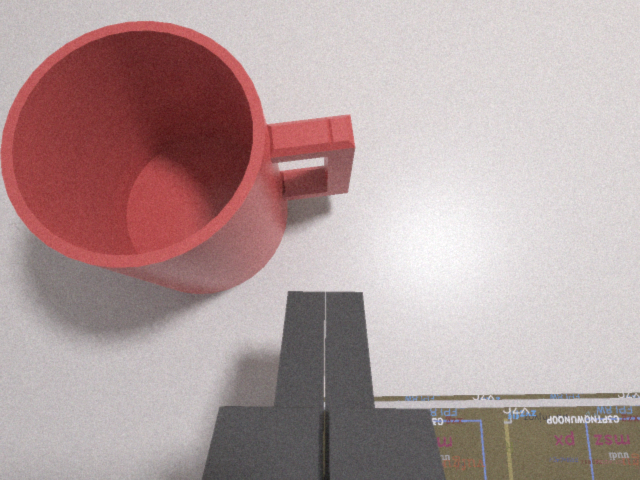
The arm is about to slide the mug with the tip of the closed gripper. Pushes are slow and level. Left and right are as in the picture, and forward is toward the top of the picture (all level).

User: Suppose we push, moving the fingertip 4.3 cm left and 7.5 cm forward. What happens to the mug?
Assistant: It slides, and turns counterclockwise by about 45° (seen from above).
